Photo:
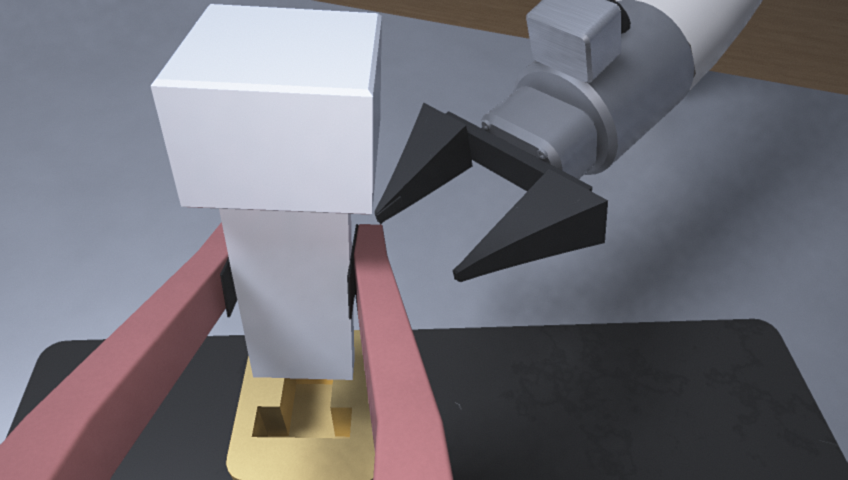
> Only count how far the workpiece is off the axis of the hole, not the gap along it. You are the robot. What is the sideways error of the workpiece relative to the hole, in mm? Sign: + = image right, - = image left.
+4.5 mm

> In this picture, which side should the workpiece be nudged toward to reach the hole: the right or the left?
It should be nudged toward the left.

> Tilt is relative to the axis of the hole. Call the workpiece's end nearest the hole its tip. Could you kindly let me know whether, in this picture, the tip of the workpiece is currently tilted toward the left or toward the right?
The tip is tilted toward the left.

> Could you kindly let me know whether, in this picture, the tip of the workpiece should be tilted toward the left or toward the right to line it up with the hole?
The tip should be tilted toward the right.

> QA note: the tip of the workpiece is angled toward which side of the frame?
Left

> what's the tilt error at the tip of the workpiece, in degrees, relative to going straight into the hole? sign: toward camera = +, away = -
+8°

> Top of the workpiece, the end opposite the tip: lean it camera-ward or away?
Camera-ward
